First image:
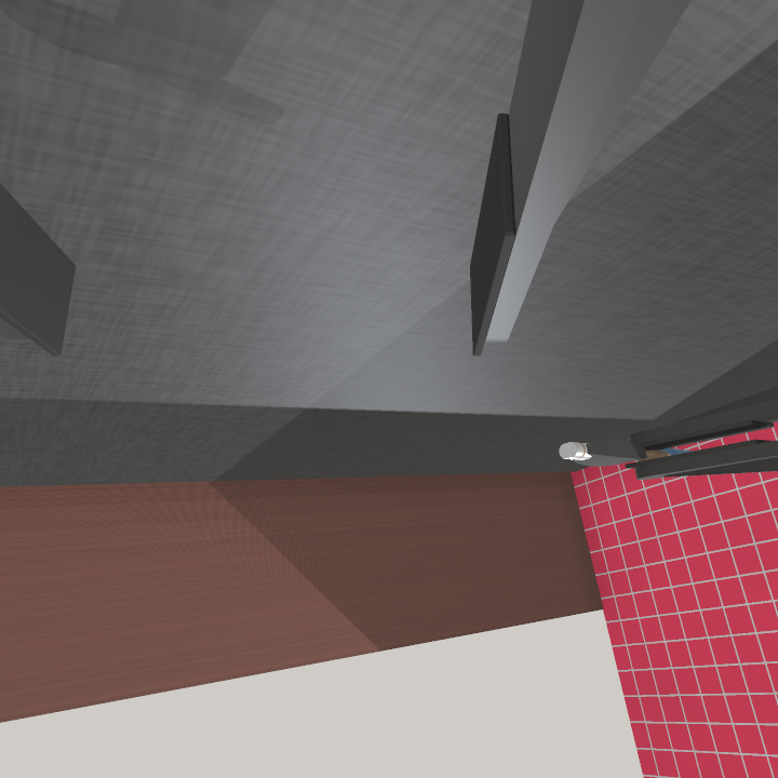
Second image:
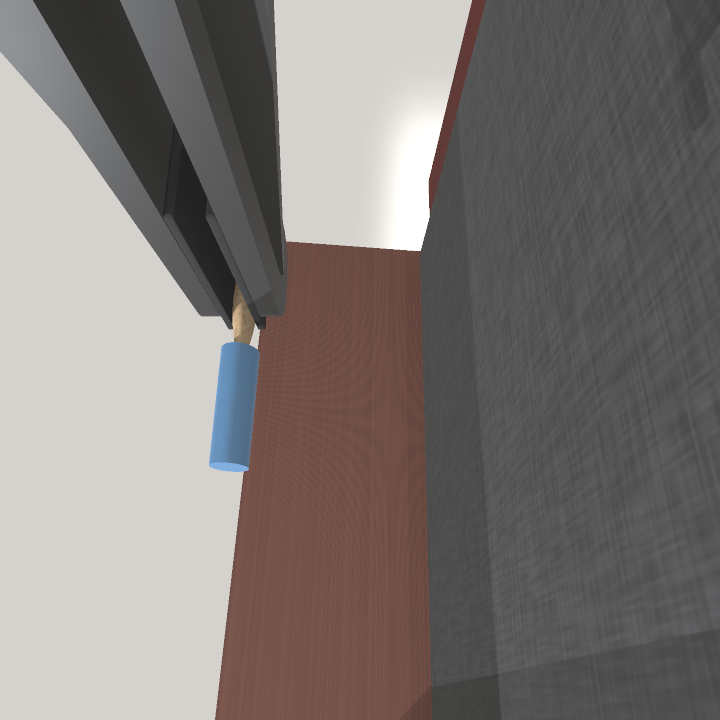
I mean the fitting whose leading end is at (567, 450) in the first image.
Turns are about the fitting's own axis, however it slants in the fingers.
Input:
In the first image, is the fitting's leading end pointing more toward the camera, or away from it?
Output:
toward

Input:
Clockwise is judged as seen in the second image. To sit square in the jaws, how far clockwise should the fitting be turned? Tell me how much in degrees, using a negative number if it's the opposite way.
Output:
-1
